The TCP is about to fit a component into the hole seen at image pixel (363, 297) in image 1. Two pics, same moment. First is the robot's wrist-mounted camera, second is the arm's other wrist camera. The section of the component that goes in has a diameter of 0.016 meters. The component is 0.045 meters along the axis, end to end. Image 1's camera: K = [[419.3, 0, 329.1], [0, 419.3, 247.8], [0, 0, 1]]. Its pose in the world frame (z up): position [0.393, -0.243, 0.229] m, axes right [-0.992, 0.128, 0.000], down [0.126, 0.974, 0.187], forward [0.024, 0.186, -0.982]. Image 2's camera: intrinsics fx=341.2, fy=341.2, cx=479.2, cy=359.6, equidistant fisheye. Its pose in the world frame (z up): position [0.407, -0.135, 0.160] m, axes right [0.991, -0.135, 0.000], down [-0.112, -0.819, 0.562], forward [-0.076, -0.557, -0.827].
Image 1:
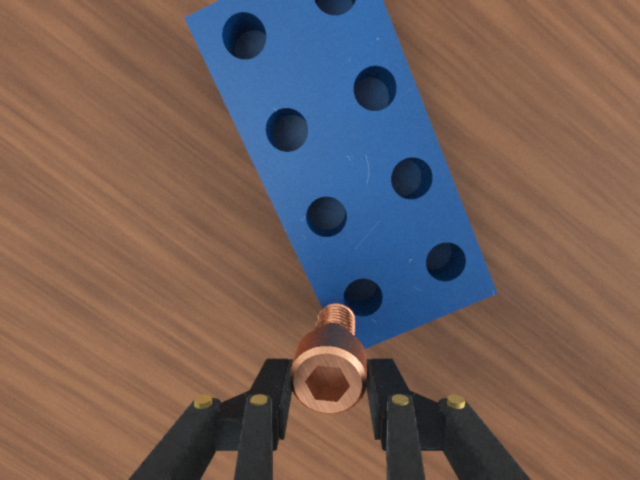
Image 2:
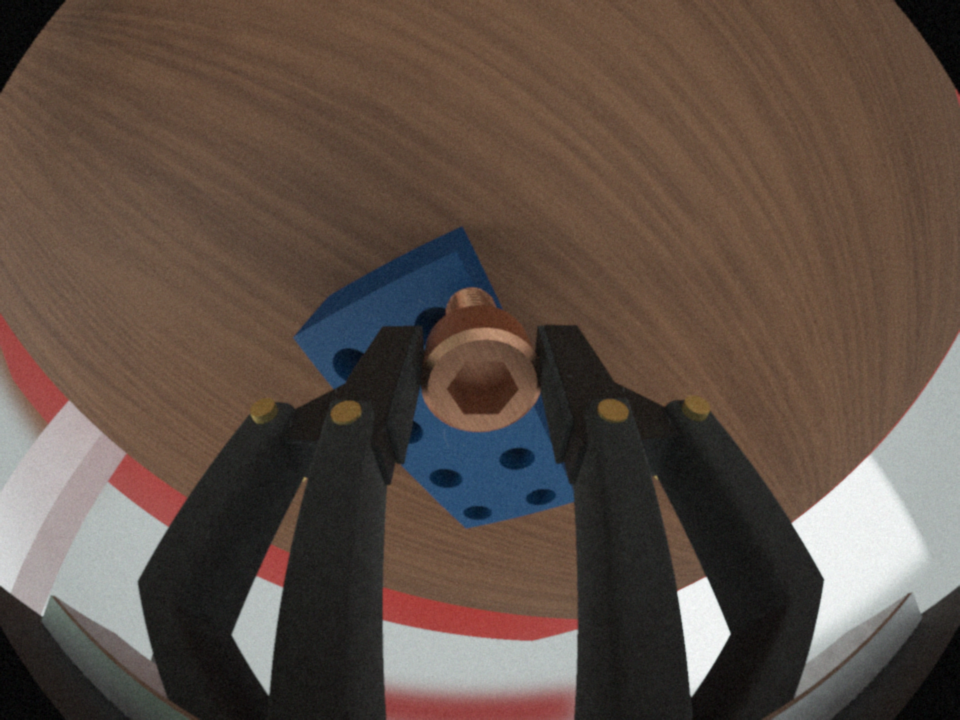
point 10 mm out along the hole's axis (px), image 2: (434, 344)
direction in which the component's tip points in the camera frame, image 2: [-0.08, -0.47, 0.88]
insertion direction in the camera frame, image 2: [0.00, -0.56, 0.83]
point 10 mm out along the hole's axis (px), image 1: (365, 305)
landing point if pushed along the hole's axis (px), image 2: (471, 305)
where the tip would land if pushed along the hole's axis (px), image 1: (336, 316)
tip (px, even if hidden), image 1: (336, 319)
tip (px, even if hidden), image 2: (470, 310)
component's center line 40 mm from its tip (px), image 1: (328, 374)
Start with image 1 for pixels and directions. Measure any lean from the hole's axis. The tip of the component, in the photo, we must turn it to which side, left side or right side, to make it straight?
left
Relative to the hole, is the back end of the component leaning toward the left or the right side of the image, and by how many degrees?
Toward the left side, 5 degrees
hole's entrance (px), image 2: (438, 329)
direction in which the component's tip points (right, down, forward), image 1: [0.08, -0.29, 0.96]
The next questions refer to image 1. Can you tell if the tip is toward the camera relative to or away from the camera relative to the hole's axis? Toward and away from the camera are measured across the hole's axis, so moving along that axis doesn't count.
away
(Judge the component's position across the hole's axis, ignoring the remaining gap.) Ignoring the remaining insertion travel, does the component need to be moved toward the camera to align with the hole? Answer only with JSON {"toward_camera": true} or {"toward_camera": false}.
{"toward_camera": true}
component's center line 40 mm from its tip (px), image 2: (481, 376)
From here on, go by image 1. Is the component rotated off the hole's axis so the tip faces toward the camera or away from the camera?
toward
